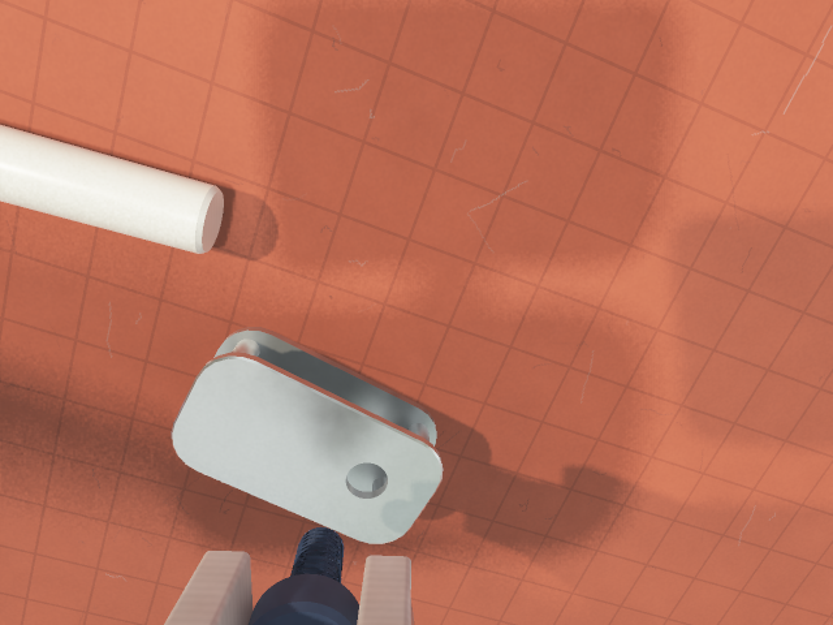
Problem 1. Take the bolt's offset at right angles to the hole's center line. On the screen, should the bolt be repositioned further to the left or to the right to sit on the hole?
It should be repositioned further to the right.
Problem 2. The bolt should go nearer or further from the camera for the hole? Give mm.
Nearer, 2.0 mm.
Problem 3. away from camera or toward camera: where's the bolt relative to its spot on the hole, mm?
away from camera, 2.0 mm
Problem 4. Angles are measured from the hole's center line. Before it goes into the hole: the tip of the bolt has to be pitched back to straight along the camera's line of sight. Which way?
Toward the lens
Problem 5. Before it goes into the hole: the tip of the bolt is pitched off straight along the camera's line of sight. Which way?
Away from the lens
